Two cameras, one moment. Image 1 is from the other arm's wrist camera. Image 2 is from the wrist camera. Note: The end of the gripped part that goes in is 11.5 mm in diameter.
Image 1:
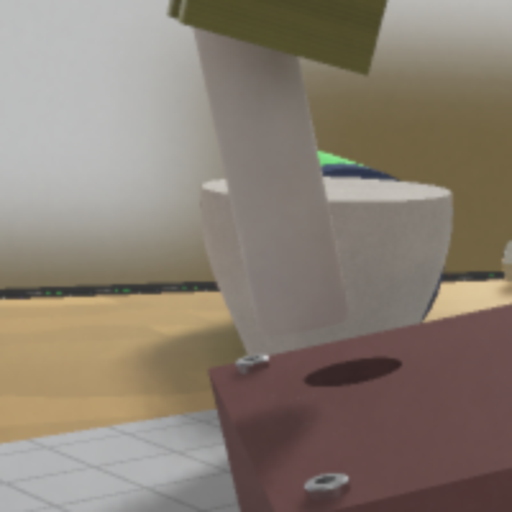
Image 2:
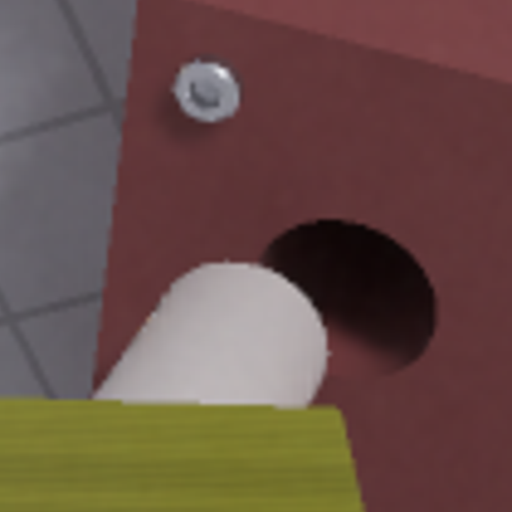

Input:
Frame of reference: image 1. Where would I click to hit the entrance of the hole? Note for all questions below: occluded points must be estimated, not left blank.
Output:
[352, 371]
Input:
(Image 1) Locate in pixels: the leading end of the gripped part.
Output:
[305, 326]
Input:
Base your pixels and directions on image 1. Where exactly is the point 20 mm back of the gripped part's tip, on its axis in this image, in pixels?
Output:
[271, 163]
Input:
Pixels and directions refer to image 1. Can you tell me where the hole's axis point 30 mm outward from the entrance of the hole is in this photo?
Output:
[305, 129]
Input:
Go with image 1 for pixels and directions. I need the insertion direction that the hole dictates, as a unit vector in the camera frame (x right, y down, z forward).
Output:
[0.15, 0.93, 0.33]
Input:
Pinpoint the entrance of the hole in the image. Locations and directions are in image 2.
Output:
[344, 301]
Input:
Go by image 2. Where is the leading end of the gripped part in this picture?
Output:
[245, 335]
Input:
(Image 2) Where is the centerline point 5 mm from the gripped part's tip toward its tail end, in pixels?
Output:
[221, 372]
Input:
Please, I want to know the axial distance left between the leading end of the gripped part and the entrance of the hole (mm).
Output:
6.8
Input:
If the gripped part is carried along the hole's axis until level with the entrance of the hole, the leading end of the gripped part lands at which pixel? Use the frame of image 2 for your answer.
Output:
[277, 278]
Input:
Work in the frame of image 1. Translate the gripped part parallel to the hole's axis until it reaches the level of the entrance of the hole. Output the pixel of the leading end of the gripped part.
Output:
[316, 379]
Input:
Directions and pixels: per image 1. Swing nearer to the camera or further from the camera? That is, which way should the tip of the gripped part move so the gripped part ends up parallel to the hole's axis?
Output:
further
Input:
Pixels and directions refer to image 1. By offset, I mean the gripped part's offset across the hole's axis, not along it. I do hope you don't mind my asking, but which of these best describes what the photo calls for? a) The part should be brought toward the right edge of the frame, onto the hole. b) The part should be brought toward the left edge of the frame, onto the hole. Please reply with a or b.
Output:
a
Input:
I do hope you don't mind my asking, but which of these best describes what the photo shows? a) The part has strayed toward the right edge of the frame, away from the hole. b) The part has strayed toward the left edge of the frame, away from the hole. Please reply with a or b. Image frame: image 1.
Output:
b
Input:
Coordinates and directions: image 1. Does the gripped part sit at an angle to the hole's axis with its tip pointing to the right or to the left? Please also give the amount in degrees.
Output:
0°
